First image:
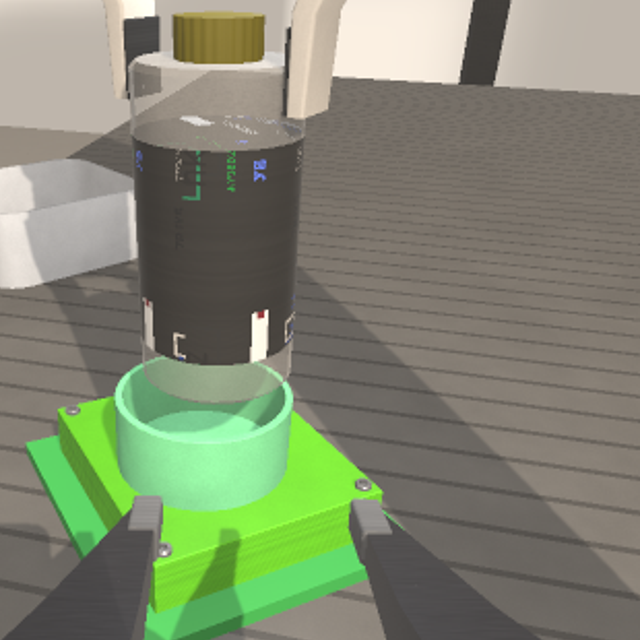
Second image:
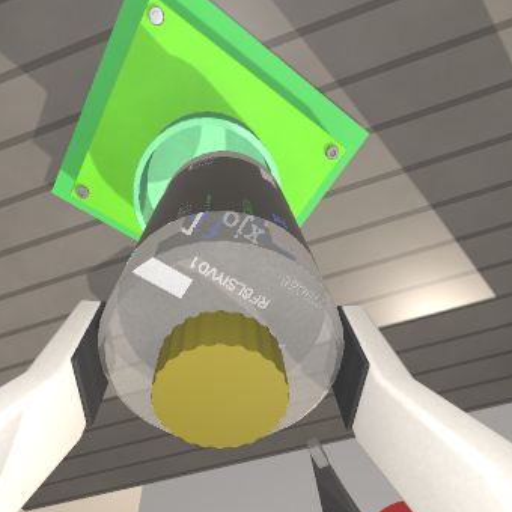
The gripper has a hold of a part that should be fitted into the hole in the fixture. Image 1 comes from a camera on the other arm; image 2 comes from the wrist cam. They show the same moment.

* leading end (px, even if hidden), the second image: (223, 217)
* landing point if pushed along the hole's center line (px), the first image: (215, 400)
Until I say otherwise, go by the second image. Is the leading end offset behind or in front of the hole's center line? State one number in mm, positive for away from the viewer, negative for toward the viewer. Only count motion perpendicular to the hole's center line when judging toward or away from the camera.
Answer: +3
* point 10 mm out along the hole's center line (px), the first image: (204, 369)
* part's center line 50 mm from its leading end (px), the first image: (217, 240)
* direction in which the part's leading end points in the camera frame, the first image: [0.00, 0.87, 0.50]
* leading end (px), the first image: (216, 369)
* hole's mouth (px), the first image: (204, 392)
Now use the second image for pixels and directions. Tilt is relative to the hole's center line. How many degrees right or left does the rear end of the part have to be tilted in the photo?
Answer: 2° right.
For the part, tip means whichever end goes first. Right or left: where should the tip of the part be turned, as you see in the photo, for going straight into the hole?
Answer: left
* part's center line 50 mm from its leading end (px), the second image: (222, 262)
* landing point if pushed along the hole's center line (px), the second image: (222, 209)
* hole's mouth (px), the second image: (207, 202)
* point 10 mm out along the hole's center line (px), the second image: (207, 208)
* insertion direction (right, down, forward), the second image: [-0.03, -0.57, 0.82]
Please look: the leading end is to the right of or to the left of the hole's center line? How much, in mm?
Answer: right, 7 mm
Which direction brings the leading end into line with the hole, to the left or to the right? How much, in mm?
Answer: left, 7 mm
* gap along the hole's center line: 14 mm
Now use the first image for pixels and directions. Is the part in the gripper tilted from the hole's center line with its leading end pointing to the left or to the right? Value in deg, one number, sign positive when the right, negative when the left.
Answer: +1
